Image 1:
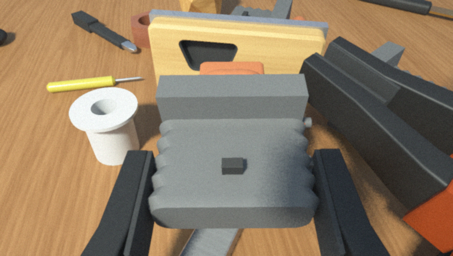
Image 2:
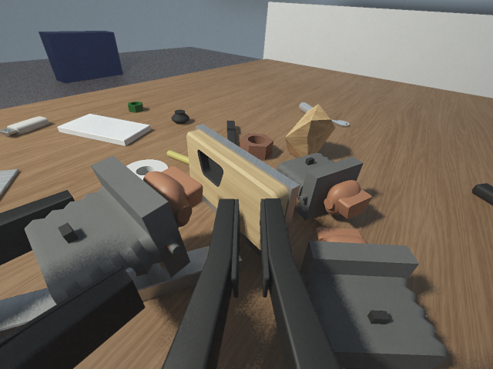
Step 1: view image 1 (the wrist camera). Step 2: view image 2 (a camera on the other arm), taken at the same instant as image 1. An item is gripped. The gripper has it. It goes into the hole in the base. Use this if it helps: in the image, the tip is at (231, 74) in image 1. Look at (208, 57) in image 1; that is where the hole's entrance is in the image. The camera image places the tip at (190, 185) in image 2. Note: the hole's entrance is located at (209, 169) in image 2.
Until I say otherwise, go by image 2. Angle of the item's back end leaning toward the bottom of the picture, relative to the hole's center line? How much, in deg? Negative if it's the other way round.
9.8

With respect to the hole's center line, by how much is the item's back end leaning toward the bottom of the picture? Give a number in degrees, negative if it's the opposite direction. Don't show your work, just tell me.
9.8

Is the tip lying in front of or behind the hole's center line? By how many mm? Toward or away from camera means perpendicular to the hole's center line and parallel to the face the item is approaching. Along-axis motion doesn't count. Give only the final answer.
14.6 mm in front

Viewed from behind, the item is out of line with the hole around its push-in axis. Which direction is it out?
Counterclockwise

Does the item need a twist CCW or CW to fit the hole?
It needs a 1.9° twist CW.
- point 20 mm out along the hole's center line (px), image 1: (201, 79)
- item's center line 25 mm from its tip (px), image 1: (232, 116)
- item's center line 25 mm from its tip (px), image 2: (147, 210)
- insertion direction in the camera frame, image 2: [0.76, -0.34, 0.55]
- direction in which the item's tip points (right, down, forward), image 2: [0.69, -0.49, 0.53]
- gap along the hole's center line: 21.5 mm
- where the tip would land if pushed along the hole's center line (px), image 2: (222, 172)
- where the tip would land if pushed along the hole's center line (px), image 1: (236, 50)
